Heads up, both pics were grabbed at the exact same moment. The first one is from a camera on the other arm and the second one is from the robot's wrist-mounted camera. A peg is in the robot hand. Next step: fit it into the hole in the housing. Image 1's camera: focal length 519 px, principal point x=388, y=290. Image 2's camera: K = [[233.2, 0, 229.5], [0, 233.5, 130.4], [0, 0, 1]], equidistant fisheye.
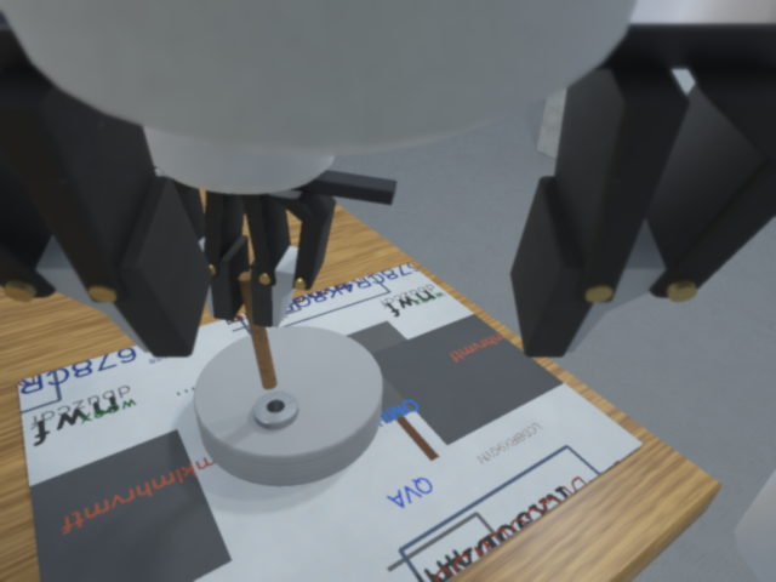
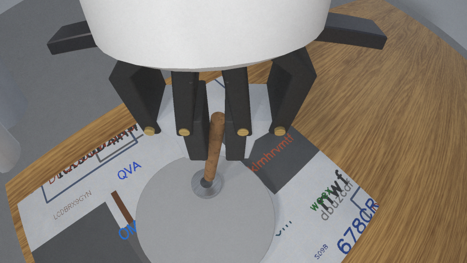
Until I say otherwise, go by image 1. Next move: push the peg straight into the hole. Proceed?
Not yet. Swing the peg's top 5° right, pivoting on its bottom. Move the peg 2 mm right and 2 mm towards the camera. Then push it straight in.
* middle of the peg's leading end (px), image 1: x=269, y=384
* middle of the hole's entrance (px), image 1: x=275, y=406
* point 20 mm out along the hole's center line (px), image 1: x=272, y=378
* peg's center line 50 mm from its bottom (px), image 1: x=252, y=304
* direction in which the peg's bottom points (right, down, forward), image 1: [0.04, 0.84, 0.54]
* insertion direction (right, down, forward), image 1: [-0.05, 0.83, 0.55]
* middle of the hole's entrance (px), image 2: x=206, y=182
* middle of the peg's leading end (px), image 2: x=209, y=176
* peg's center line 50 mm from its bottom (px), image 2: x=215, y=136
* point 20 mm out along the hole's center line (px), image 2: x=205, y=170
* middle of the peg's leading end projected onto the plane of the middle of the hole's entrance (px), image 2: x=209, y=184
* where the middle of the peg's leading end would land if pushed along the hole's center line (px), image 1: x=271, y=403
